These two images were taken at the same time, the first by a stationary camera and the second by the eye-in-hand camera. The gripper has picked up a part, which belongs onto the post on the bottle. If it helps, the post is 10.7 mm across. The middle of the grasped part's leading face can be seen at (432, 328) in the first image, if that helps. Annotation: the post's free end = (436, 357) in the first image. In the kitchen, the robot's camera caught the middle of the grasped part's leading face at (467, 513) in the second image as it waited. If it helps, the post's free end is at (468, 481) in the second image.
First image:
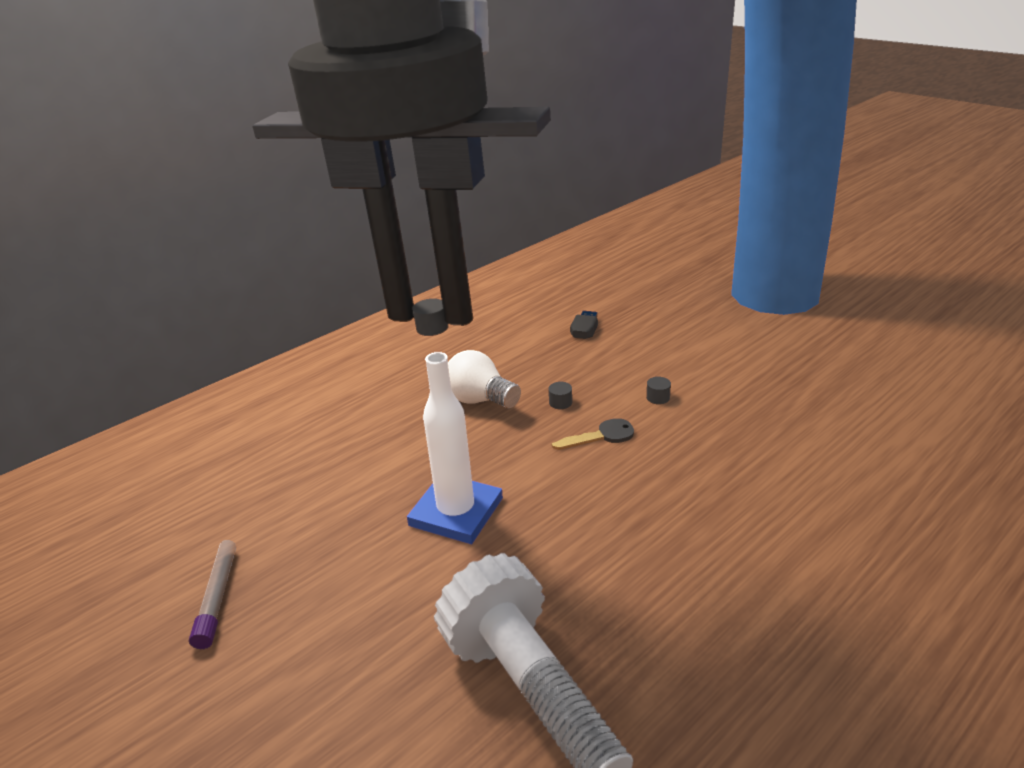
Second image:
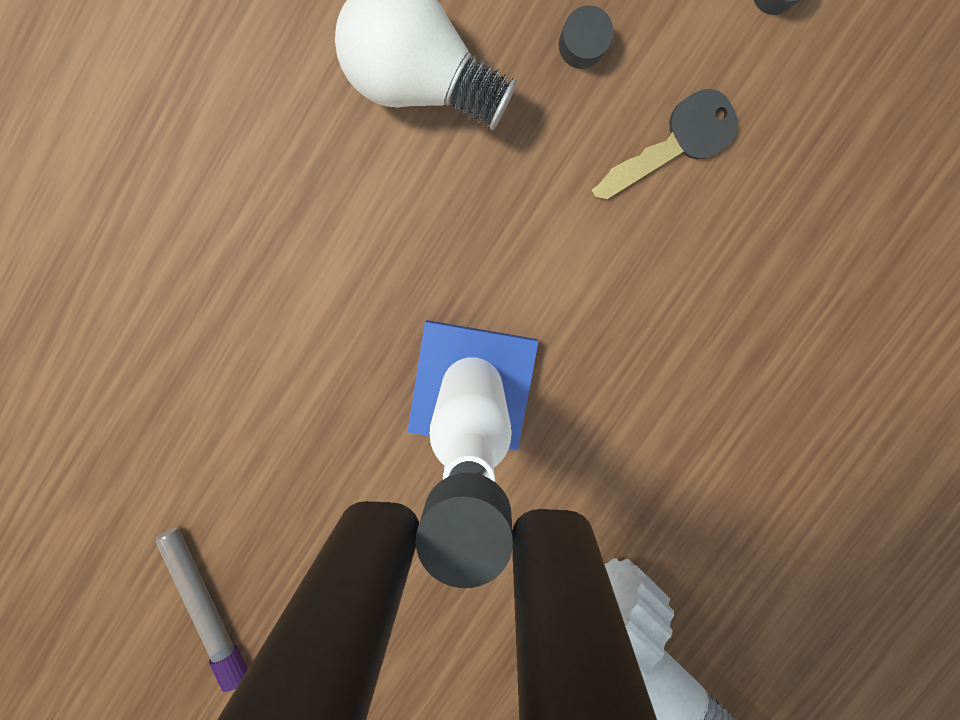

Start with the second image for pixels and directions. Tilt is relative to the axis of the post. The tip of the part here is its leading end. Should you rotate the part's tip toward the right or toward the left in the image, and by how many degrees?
Toward the left, 2°
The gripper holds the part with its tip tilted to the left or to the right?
The tip is tilted to the right.
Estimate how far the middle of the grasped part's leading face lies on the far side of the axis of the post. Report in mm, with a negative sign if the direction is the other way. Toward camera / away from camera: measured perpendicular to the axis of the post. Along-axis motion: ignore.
0
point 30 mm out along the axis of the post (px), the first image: (429, 303)
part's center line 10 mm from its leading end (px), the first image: (429, 309)
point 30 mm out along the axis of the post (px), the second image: (466, 546)
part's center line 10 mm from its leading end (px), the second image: (464, 537)
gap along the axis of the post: 17 mm
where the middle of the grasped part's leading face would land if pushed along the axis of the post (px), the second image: (468, 481)
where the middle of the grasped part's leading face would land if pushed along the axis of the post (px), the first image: (436, 357)
